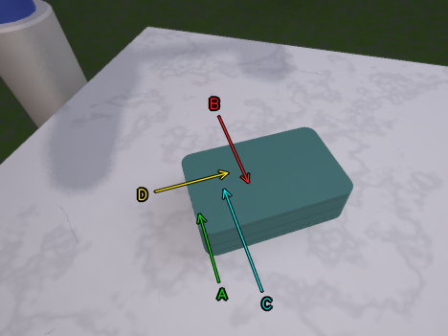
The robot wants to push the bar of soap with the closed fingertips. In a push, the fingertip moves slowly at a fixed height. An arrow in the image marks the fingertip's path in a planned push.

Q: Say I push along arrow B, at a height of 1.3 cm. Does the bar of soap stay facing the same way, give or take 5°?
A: No.
